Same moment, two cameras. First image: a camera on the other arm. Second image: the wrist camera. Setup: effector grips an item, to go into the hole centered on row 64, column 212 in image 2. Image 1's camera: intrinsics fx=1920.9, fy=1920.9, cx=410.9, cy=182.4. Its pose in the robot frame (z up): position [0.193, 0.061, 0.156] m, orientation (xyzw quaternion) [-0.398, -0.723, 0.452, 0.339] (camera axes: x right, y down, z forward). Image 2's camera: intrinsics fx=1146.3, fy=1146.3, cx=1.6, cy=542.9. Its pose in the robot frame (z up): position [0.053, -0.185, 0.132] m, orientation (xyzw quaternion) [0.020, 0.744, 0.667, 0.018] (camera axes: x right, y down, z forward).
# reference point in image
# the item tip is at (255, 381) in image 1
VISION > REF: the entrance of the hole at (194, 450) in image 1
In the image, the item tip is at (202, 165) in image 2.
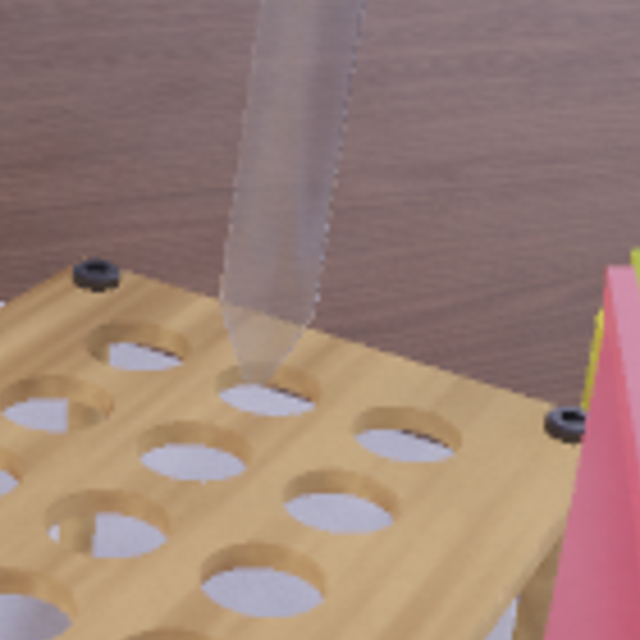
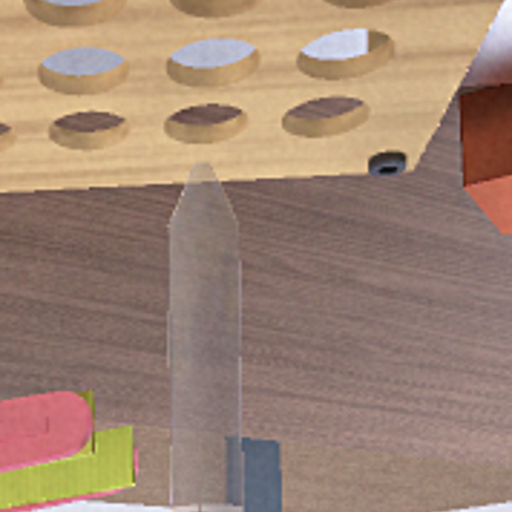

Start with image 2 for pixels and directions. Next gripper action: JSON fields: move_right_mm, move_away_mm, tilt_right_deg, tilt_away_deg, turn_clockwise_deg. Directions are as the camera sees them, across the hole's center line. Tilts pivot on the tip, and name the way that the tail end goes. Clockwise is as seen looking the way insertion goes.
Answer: {"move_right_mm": 1.7, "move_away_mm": -6.9, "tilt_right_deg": 0, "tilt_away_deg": -2, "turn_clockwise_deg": 0}
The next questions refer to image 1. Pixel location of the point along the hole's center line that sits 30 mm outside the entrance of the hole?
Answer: (220, 200)
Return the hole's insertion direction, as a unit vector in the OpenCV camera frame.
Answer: [-0.13, 0.92, 0.36]
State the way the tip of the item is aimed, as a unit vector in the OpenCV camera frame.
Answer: [-0.16, 0.91, 0.38]
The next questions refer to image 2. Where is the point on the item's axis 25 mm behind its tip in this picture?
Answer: (204, 336)
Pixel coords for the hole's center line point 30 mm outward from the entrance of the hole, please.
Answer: (217, 273)
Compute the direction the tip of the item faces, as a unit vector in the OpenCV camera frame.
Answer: [0.00, -1.00, 0.07]
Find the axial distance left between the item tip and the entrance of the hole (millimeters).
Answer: 11.4
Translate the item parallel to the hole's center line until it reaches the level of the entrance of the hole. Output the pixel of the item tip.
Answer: (200, 90)
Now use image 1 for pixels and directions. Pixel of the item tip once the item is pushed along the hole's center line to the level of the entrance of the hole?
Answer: (245, 474)
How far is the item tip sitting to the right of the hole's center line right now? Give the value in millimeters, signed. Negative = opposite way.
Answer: +5.8
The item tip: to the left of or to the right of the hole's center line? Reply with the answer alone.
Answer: Right
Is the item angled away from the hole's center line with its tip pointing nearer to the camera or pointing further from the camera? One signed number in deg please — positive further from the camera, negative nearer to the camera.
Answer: +1
